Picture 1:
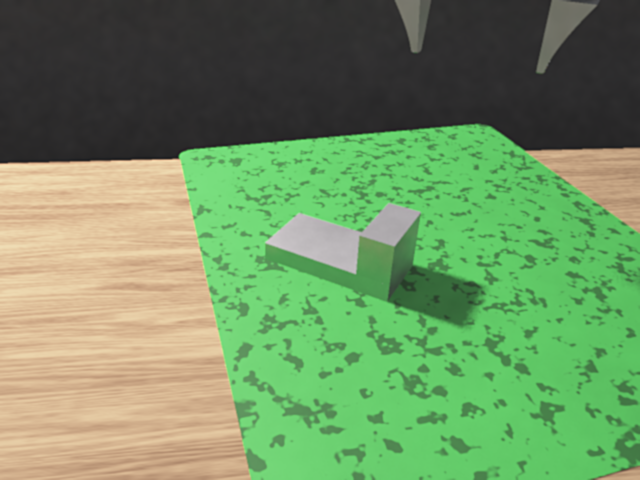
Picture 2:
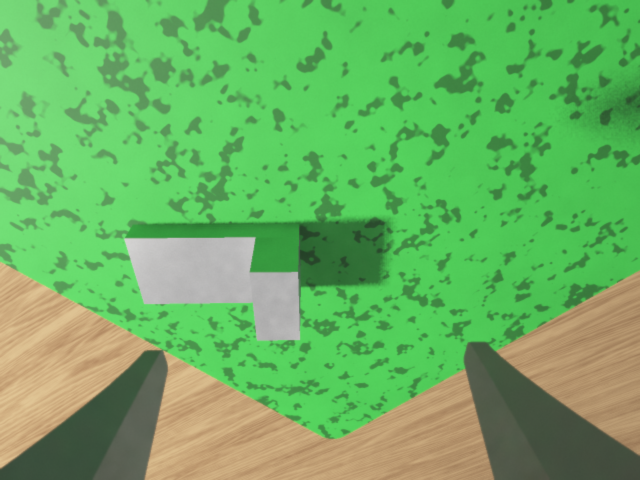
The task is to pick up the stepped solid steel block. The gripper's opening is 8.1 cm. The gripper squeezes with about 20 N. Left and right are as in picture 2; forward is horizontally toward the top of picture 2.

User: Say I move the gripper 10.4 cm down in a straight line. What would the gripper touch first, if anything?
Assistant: Nothing
